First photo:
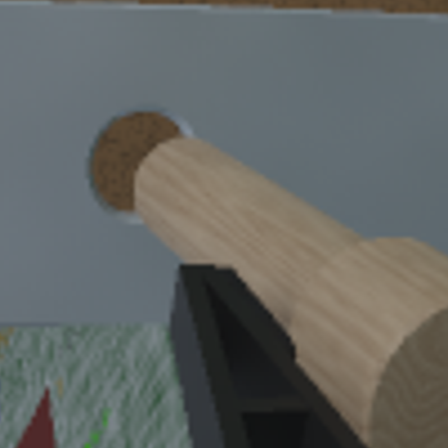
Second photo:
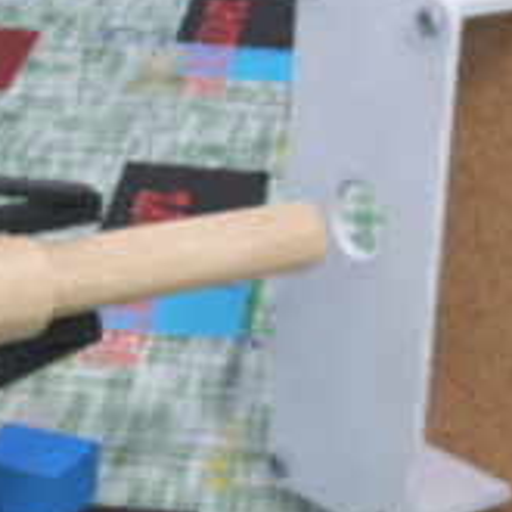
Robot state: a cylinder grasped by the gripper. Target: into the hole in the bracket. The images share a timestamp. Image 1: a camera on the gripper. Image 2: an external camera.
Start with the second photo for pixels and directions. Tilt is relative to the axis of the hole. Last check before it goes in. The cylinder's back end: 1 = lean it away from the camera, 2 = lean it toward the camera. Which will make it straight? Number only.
1

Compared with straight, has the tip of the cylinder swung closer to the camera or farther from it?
farther

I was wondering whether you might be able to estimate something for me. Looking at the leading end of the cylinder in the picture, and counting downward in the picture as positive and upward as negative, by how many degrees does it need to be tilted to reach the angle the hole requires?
-2°

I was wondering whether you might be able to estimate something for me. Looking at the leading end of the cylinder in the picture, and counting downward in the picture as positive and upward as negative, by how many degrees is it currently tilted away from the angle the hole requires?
+2°

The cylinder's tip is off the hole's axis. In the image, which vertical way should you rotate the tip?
Up
